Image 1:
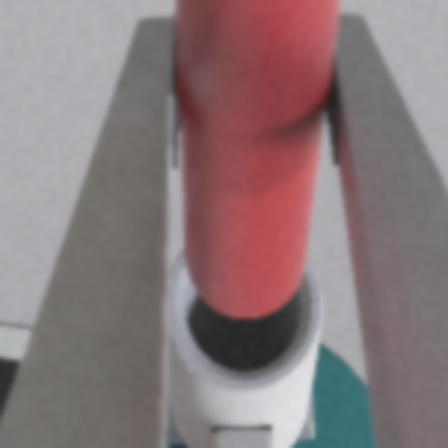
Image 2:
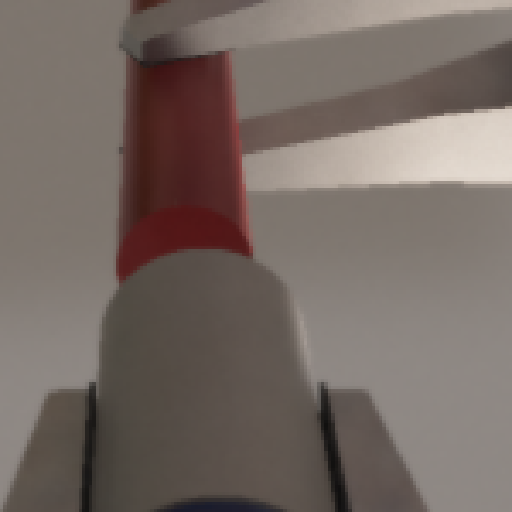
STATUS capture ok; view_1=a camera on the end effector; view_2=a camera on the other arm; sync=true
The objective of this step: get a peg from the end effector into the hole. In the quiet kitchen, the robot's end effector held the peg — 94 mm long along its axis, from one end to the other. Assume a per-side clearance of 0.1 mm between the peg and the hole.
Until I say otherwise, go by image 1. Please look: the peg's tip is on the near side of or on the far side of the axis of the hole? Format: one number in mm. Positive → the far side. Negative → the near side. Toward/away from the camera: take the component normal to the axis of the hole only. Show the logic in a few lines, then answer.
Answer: Image 1: tip at [245, 250], hole at [243, 302]
Image 2: tip at [184, 266], hole at [202, 337]
Let g be the gap along the axis, d the offset away from image 1's camera, and s the offset to the right in image 1
s ≈ -0.1 mm
In image 1 it looks 6.6 mm out along the axis: 0.31 g + 0.95 d = 6.6
In image 2 it looks 8.8 mm out along the axis: 0.56 g - 0.02 d - 0.83 s = 8.8
Solving: g = 15.6 mm, d = 1.8 mm
=> 1.8
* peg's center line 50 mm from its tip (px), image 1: [252, 89]
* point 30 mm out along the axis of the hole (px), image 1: [247, 223]
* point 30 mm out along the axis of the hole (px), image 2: [195, 210]
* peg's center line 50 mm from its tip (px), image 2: [179, 99]
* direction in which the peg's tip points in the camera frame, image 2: [0.02, 0.29, -0.96]
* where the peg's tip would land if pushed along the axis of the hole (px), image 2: [187, 337]
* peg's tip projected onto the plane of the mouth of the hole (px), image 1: [243, 289]

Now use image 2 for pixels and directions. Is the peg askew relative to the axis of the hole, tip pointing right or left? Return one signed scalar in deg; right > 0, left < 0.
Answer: 0
